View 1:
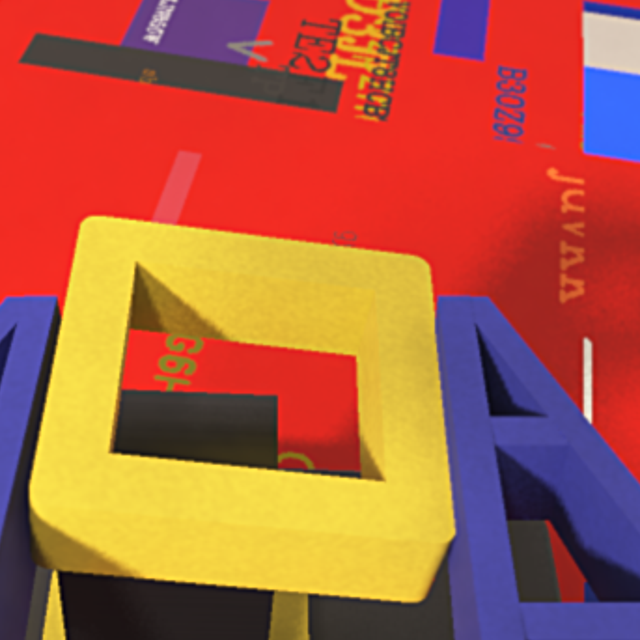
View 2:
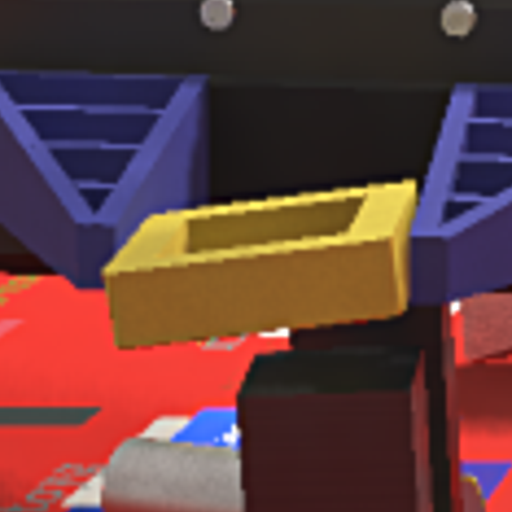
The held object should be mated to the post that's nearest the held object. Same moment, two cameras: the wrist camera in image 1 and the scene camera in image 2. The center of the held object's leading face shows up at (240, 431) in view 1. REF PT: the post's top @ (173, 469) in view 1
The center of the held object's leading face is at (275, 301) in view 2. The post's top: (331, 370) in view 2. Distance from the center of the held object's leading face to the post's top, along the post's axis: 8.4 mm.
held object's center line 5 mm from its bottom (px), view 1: (247, 396)
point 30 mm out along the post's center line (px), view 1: (172, 239)
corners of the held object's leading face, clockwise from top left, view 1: (79, 283), (407, 322), (429, 605), (27, 569)
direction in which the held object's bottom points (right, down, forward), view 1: [-0.16, 0.67, 0.73]
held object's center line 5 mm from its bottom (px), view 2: (269, 260)
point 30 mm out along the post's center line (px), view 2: (315, 124)
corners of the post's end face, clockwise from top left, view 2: (256, 351), (423, 345), (411, 390), (234, 397)
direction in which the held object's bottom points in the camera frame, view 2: [0.16, 0.96, 0.24]
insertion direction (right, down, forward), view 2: [0.07, 0.96, 0.26]
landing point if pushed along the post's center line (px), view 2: (280, 368)
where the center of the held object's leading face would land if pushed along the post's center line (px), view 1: (236, 486)
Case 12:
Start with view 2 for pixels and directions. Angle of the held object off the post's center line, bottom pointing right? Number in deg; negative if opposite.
5
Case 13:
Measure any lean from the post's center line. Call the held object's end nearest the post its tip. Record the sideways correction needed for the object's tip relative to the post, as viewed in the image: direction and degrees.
Left, 5°
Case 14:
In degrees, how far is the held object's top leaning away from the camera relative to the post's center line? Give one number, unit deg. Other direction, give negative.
1
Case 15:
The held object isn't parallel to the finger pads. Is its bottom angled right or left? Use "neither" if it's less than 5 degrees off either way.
right
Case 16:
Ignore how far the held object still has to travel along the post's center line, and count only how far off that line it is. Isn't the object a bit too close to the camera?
No
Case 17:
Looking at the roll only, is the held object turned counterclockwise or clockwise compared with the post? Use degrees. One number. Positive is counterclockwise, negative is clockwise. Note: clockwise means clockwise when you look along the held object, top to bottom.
-1
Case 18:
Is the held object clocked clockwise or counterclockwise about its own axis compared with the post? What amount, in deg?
1 degree clockwise
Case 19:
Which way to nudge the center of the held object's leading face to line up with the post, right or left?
right
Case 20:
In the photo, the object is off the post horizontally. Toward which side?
The left side
